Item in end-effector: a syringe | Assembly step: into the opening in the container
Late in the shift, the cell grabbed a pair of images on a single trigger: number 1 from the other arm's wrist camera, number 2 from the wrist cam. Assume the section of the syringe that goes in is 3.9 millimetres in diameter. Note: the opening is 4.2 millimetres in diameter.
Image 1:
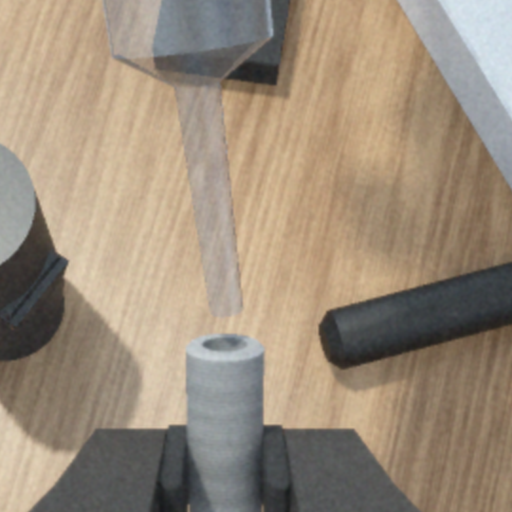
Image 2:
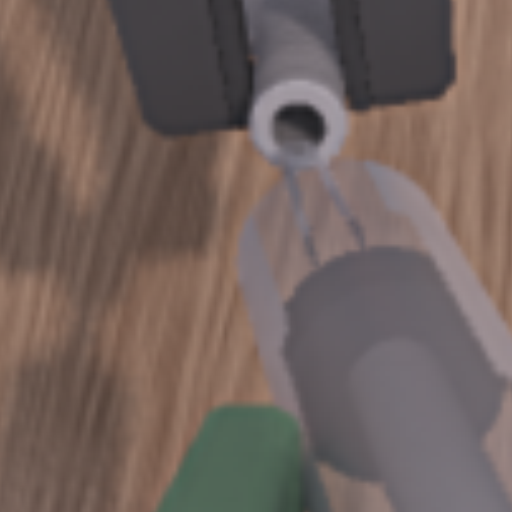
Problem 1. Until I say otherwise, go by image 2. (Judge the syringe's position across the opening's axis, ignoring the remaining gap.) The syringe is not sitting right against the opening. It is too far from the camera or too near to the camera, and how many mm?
Too far from the camera, by 1.6 mm.
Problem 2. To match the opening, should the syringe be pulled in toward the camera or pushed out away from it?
Pulled in
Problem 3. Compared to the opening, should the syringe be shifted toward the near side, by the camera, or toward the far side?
Toward the near side, 1.6 mm.
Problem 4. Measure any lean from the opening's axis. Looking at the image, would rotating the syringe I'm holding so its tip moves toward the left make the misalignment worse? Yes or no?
Yes
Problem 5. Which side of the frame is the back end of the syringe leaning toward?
Right
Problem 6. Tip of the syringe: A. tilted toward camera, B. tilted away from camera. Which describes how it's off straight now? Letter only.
B
